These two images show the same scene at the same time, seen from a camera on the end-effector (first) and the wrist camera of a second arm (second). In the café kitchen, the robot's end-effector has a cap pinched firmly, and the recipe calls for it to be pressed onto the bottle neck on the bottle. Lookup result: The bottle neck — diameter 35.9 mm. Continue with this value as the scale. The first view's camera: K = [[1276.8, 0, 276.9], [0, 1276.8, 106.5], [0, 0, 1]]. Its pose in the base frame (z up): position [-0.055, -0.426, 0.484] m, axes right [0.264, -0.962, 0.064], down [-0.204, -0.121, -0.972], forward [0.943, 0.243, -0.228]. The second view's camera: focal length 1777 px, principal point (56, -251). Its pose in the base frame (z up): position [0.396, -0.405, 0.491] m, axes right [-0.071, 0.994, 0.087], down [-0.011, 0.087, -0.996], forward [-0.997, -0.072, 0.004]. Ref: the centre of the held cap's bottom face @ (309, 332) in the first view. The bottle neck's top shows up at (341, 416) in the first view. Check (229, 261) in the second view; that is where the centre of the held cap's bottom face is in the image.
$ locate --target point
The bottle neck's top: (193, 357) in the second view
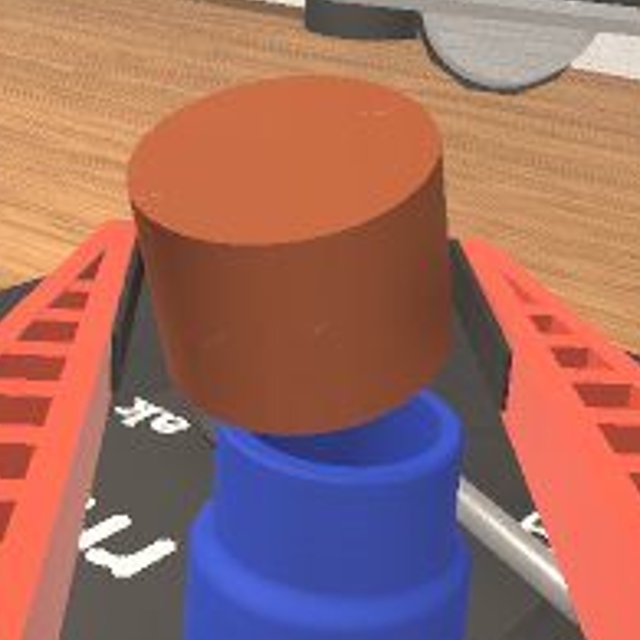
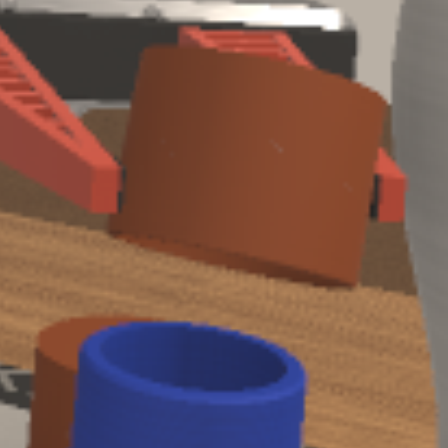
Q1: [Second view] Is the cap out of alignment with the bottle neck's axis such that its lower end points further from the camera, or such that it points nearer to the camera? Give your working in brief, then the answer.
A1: If it were straight, the cap would be seen about 75° from end-on
It's seen about 93° from end-on
Its top leans 93 - 75 = 18° further from the camera, so its lower end points nearer to the camera
Answer: nearer
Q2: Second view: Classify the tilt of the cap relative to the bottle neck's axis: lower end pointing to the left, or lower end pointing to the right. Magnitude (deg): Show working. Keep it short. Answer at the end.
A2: Lower end at (229, 261)
20 mm back along its center line: (251, 138)
If it were straight, that would be at (240, 137)
The difference has a component of 12.2 px to the right
At about 6.22 px/mm, that's 12.2 / 6.22 = 2.0 mm
Its top leans asin(2.0 / 20) = 6° that way, so its lower end points to the left
Answer: left, 6°
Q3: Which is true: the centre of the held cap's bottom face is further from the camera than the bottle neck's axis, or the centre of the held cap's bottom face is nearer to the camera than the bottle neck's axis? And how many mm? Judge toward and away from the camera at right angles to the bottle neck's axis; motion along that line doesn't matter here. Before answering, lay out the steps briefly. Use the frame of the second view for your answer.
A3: The second view: lower end at (229, 261), bottle neck at (193, 357)
The first view: lower end at (309, 332), bottle neck at (341, 416)
Let g be the gap along the axis, d the offset away from the second view's camera, and s the offset to the right in the second view
s ≈ 4.4 mm
In the second view it looks 15.0 mm out along the axis: 0.95 g + 0.31 d = 15.0
In the first view it looks 10.9 mm out along the axis: 0.89 g - 0.44 d + 0.1 s = 10.9
Solving: g = 14.2 mm, d = 4.9 mm
Answer: further, 4.9 mm
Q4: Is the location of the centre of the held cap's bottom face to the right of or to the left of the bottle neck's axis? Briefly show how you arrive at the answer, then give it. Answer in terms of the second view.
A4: Lower end at (229, 261), bottle neck at (193, 357)
Gap along the axis ≈ 14.2 mm
Pushed straight on, it lands at (221, 350)
Its miss has a component of 27.8 px to the right
Scale that way ≈ 6.33 px/mm
Offset = 27.8 / 6.33 = 4.4 mm
Answer: right
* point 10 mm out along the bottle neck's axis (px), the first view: (346, 352)
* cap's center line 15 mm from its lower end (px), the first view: (296, 245)
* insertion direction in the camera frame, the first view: [-0.06, 0.97, 0.23]
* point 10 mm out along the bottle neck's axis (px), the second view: (198, 293)
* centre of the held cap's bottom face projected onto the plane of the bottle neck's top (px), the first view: (302, 424)
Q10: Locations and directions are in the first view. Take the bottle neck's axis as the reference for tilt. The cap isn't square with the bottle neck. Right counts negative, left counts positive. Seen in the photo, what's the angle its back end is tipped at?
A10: 10°
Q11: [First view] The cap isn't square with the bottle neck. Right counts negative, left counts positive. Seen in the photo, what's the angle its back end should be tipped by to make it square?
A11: -10°
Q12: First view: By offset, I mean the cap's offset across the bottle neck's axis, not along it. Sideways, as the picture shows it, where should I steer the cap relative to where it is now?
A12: Further right
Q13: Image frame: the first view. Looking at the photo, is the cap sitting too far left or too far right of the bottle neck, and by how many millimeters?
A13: Too far left, 5.5 mm
